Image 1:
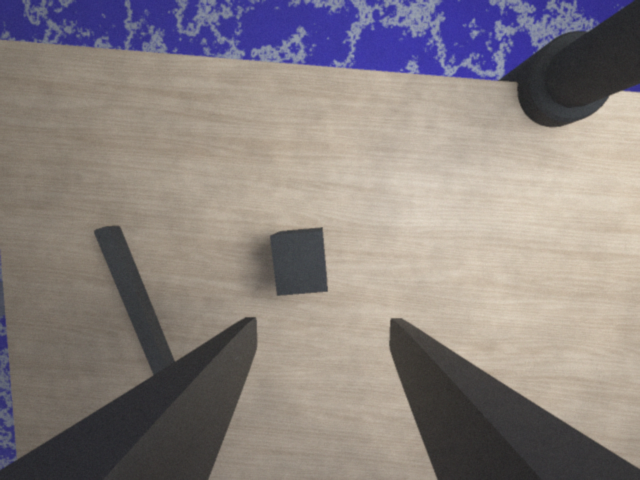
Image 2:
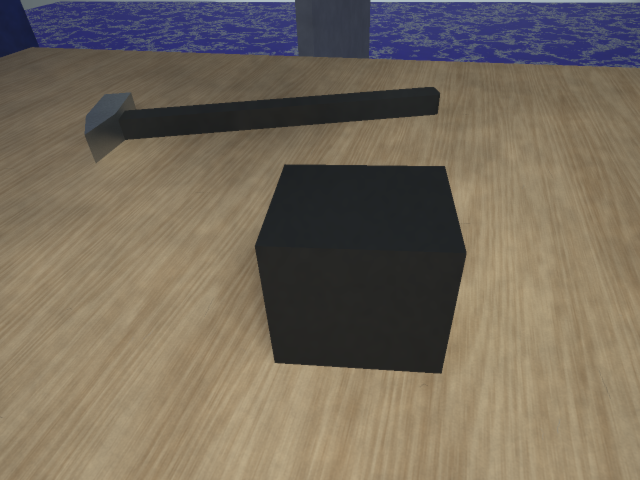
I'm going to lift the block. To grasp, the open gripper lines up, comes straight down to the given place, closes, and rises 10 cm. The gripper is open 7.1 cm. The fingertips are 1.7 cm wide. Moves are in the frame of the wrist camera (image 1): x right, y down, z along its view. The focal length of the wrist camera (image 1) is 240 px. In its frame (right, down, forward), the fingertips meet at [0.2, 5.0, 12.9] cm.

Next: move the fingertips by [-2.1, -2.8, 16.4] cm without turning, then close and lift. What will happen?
It's held firmly, and lifts cleanly.
